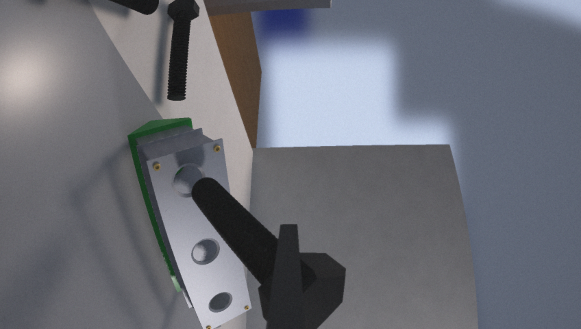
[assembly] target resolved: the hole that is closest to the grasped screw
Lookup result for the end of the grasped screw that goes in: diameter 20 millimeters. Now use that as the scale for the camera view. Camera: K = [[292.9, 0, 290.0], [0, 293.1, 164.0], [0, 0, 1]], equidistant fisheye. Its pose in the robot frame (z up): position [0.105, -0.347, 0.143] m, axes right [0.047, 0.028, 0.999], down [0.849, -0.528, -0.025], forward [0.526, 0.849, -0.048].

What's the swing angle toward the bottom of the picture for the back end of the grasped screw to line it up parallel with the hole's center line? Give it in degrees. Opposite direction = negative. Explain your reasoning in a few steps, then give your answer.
Leading end at (205, 190)
50 mm back along its center line: (239, 228)
If it were straight, that would be at (244, 226)
The difference has a component of 0.3 px toward the bottom of the picture
At about 1.62 px/mm, that's 0.3 / 1.62 = 0.2 mm
Its back end leans asin(0.2 / 50) = 0° that way
Answer: 0

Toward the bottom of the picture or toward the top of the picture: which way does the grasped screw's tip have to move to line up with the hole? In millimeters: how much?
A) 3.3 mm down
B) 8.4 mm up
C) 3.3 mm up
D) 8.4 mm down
C

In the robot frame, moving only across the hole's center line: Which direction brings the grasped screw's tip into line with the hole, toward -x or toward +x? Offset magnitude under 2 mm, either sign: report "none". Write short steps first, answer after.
Move to the right ≈ -5.6 mm, along [0.14, 0.64, 0.76]
Move toward the bottom of the picture ≈ -3.3 mm, along [0.98, -0.17, -0.04]
x: -5.6 × 0.14 + -3.3 × 0.98 = -4.0 mm
Answer: -x

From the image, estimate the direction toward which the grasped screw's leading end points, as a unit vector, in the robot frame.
[0.11, 0.79, -0.60]

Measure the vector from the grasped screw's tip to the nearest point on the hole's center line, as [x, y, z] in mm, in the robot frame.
[-4.1, -3.0, -4.1]

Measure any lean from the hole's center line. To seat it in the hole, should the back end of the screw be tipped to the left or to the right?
right

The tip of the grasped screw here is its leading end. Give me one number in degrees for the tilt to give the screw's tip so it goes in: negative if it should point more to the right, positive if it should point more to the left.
+3°

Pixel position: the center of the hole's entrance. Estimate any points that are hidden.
(188, 180)

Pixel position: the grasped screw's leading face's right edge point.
(218, 187)

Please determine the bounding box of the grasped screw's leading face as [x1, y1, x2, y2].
[192, 177, 218, 203]

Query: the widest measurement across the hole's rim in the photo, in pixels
31 px

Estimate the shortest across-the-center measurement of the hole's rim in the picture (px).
27 px

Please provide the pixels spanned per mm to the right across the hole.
1.4

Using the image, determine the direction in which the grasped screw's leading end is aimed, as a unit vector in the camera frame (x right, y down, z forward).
[-0.58, -0.31, 0.76]

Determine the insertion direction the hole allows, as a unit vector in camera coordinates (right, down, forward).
[-0.62, -0.30, 0.72]

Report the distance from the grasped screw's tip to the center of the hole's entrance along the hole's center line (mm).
14.8 mm

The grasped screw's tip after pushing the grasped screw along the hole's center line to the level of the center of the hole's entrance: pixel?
(196, 182)

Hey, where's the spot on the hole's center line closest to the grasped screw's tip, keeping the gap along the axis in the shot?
(196, 188)

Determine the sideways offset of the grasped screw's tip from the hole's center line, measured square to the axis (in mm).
6.5 mm
